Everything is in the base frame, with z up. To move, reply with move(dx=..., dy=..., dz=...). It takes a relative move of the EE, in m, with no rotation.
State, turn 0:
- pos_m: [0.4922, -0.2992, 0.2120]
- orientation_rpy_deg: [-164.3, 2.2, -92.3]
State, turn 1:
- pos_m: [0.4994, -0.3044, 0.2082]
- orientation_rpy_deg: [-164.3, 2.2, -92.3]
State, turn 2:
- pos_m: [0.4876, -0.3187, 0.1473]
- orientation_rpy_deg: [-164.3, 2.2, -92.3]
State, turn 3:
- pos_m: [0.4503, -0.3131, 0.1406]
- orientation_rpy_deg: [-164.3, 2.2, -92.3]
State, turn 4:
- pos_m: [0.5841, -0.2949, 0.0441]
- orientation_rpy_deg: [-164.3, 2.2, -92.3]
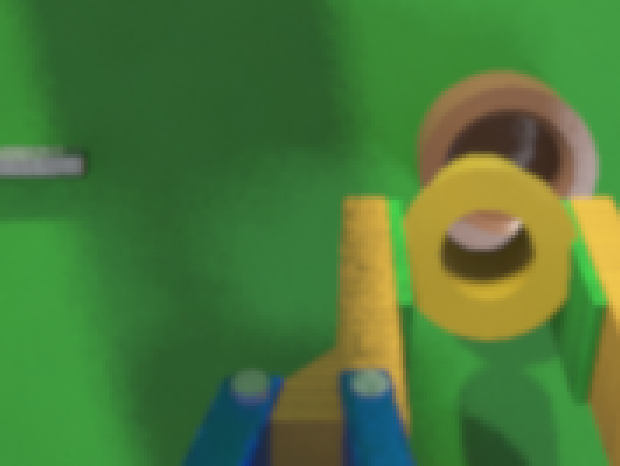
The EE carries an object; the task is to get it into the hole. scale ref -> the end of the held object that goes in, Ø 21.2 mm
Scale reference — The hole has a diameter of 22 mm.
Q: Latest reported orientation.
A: [-164.3, 2.2, -92.3]
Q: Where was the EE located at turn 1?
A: [0.4994, -0.3044, 0.2082]
